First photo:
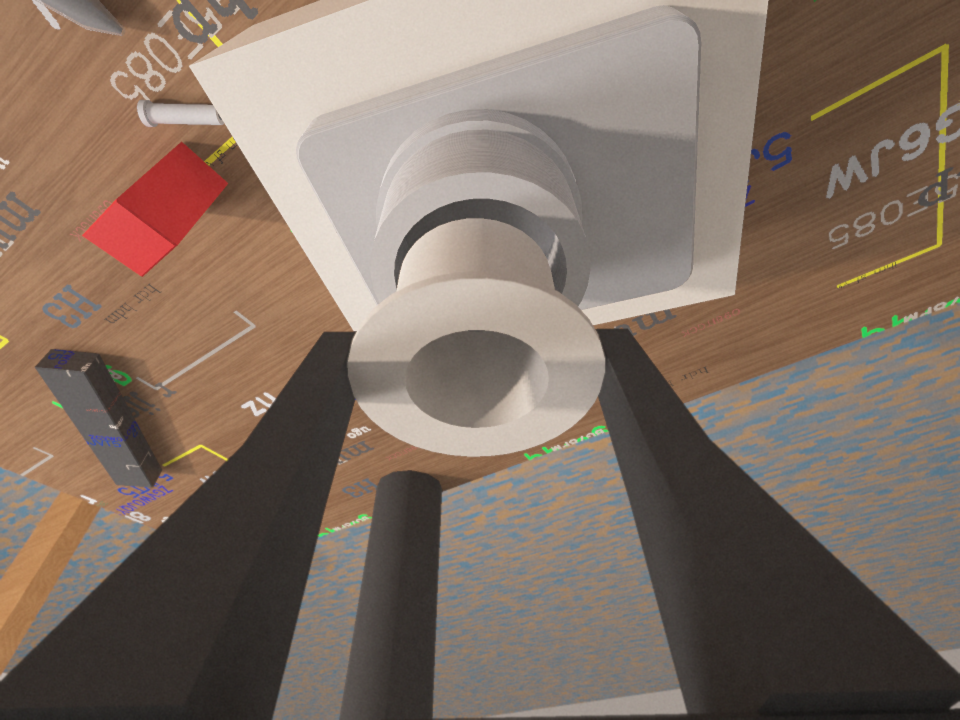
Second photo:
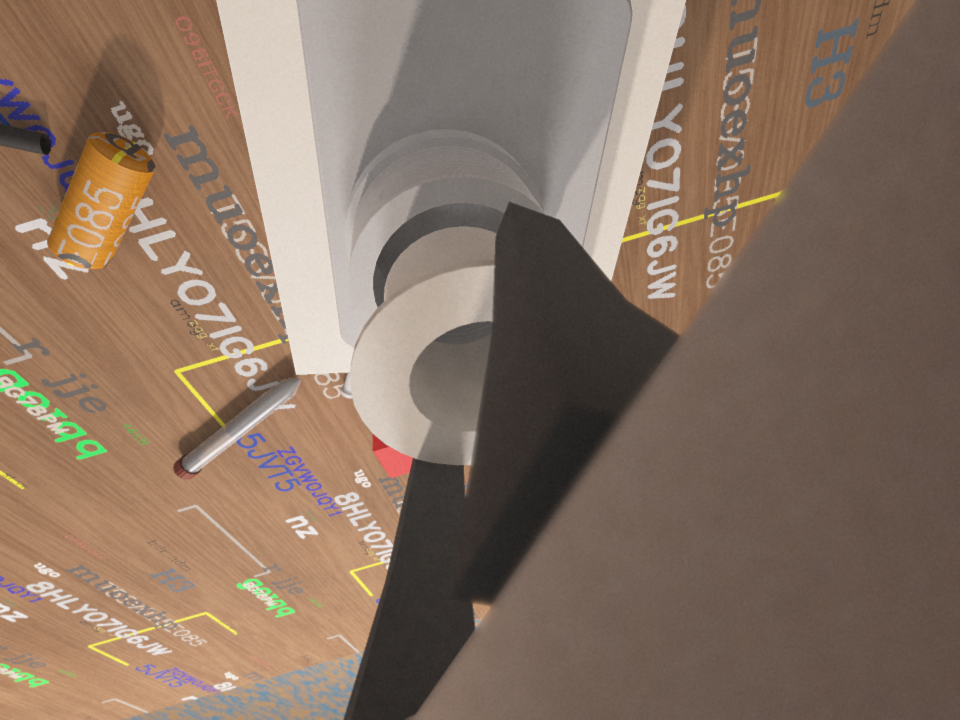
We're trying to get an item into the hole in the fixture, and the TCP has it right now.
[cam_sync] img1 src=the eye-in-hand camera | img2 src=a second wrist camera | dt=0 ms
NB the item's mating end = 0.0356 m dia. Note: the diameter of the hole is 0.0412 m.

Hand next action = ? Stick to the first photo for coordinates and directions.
It's lined up and straight, so guide it straight in.
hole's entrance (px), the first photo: (480, 279)
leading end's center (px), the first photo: (475, 288)
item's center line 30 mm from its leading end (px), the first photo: (476, 381)
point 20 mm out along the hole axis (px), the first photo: (481, 335)
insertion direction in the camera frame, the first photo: [-0.02, -0.70, 0.71]
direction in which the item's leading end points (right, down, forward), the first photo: [-0.02, -0.70, 0.71]
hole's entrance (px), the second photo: (460, 287)
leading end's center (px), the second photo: (460, 298)
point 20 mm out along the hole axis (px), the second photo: (472, 334)
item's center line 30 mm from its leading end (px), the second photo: (481, 379)
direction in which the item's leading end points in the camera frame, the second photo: [-0.17, -0.62, 0.77]
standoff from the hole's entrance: 3.3 mm
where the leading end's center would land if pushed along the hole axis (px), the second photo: (458, 291)
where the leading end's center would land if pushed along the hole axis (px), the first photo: (475, 279)

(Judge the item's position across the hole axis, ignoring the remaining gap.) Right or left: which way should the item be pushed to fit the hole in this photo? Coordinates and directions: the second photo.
It should be pushed to the right.

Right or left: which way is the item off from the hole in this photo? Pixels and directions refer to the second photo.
It's off to the left.
